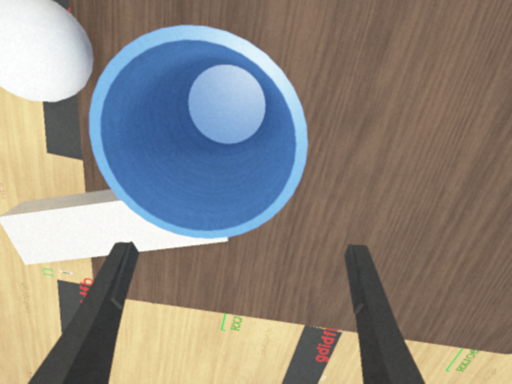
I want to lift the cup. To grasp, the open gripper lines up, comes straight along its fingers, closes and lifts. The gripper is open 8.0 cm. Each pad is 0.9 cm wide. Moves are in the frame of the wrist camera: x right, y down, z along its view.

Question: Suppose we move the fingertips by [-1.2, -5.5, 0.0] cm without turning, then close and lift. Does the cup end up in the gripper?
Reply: Yes

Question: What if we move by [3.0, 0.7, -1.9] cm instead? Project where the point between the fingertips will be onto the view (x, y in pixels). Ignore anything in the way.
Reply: [331, 279]

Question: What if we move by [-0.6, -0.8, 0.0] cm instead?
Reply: [224, 227]

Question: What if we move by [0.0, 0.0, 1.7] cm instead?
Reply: [242, 240]

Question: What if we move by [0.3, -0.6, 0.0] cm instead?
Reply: [248, 233]

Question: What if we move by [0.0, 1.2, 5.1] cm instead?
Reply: [244, 252]

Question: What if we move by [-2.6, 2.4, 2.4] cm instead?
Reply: [185, 290]

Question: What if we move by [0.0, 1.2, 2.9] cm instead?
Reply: [243, 263]

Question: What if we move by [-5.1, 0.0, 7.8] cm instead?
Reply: [165, 225]
